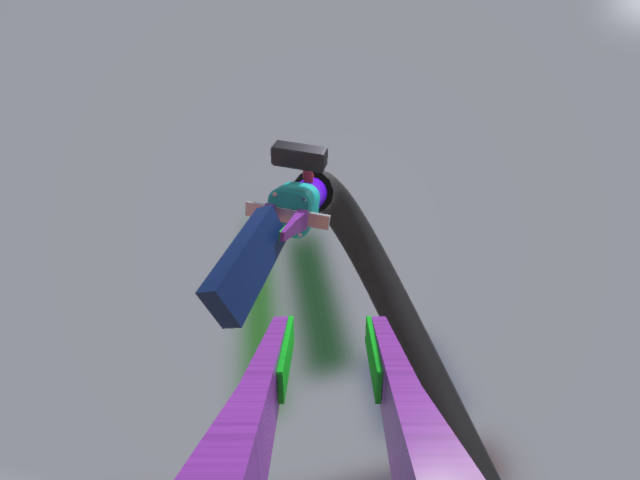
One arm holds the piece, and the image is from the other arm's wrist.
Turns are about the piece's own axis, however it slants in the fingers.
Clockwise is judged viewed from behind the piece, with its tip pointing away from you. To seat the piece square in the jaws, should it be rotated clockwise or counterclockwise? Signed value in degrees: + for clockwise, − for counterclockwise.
-23
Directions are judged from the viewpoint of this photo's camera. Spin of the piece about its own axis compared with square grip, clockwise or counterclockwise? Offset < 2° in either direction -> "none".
Counterclockwise
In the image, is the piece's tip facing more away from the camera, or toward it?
Toward
